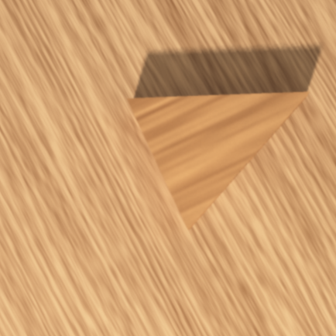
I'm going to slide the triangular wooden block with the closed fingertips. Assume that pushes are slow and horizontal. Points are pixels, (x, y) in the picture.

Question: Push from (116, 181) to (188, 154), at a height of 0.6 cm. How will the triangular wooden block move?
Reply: It slides along with almost no turn.
